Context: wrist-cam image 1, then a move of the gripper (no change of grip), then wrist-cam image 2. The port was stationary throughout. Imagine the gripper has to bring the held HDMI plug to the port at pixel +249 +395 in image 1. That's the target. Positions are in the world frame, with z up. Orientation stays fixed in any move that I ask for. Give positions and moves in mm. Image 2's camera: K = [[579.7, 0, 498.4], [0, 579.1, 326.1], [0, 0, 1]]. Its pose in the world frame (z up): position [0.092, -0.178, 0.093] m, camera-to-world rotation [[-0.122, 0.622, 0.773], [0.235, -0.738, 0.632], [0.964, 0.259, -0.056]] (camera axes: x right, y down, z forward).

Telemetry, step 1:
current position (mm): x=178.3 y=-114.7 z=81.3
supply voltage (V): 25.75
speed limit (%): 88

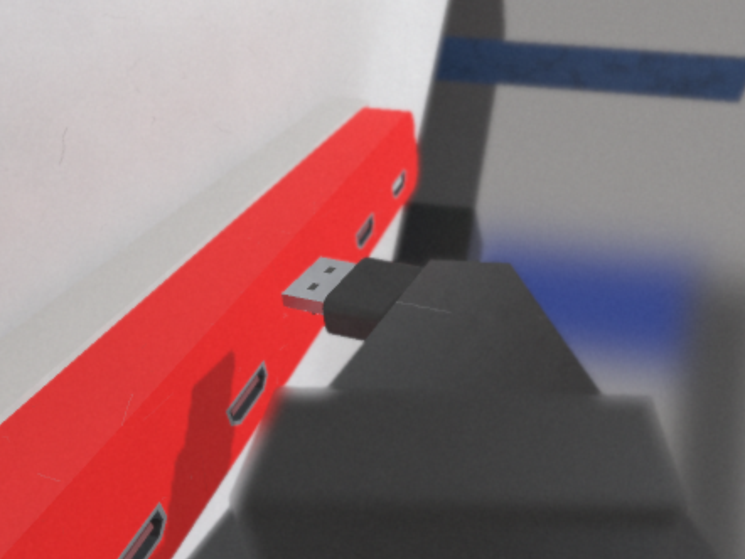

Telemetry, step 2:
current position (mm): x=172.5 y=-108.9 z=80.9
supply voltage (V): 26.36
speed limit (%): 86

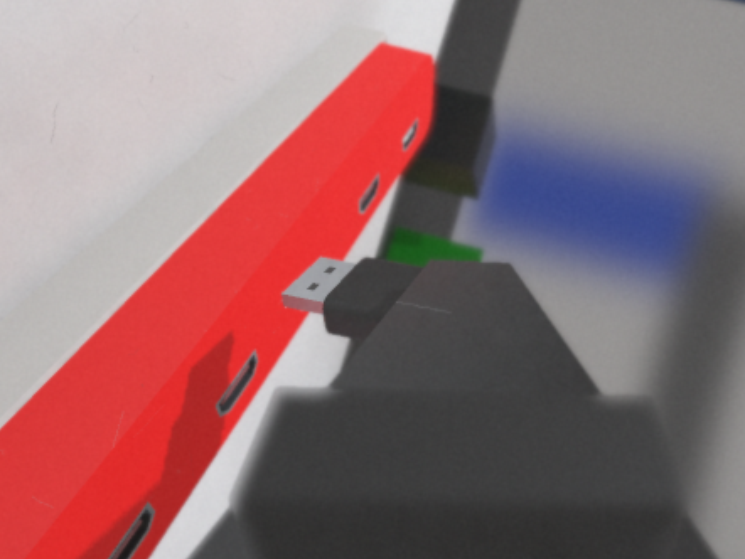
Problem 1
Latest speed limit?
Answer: 86%
